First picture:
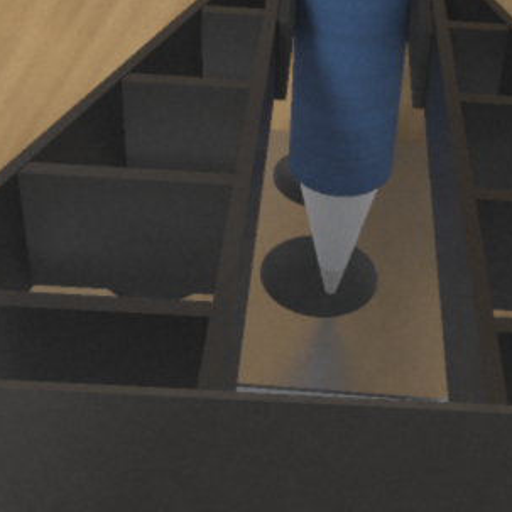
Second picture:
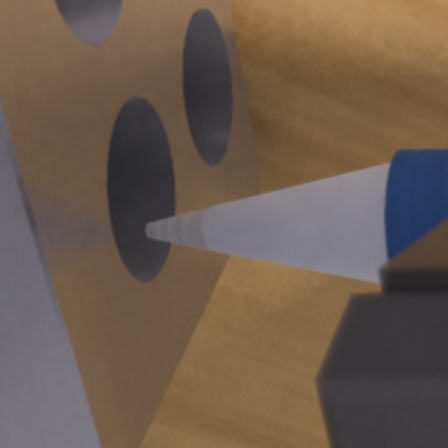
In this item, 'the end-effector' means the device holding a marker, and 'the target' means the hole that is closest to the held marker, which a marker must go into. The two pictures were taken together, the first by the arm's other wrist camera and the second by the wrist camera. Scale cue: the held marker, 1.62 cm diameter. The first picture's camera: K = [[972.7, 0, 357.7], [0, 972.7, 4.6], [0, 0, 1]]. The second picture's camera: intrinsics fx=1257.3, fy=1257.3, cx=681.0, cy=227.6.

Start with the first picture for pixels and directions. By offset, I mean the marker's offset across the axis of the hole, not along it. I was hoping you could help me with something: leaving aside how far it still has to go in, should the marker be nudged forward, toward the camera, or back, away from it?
back
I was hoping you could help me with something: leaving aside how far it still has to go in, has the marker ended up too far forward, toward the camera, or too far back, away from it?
forward
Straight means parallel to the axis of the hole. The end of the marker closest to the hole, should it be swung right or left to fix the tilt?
It should be swung left.
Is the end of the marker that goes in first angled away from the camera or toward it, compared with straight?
away
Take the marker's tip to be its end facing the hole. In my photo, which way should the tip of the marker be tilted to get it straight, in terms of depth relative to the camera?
Toward the camera
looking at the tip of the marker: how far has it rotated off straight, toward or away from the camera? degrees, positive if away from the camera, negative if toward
+4°
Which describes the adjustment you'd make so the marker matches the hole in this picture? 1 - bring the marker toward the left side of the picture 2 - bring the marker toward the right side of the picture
1
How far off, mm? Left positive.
-2.2 mm
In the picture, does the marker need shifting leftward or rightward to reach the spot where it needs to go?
It needs shifting leftward.
